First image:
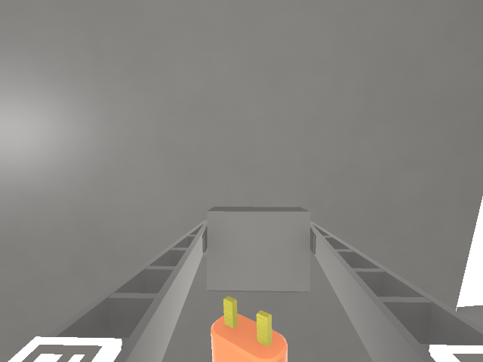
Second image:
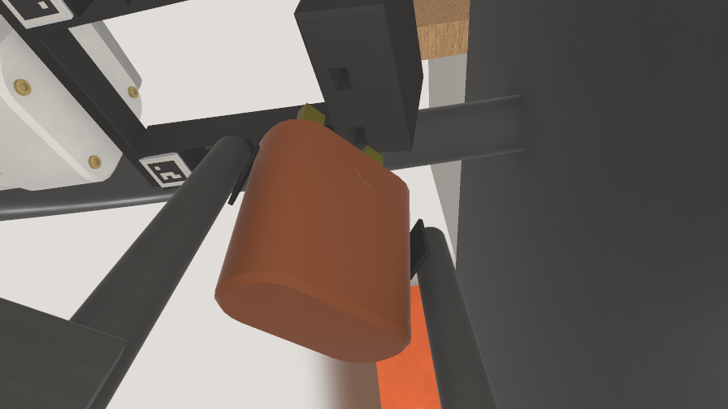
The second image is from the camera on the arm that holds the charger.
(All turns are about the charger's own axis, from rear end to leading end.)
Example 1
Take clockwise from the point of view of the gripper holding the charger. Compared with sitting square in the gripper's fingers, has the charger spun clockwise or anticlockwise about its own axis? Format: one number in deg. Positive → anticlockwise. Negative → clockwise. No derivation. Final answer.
-16

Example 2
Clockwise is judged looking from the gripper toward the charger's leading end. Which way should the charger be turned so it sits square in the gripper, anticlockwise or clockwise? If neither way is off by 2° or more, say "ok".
Anticlockwise

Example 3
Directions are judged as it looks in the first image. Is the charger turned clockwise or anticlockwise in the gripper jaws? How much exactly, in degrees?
Anticlockwise, 16°

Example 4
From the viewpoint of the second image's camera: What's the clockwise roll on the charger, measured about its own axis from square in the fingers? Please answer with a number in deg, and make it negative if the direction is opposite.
+16
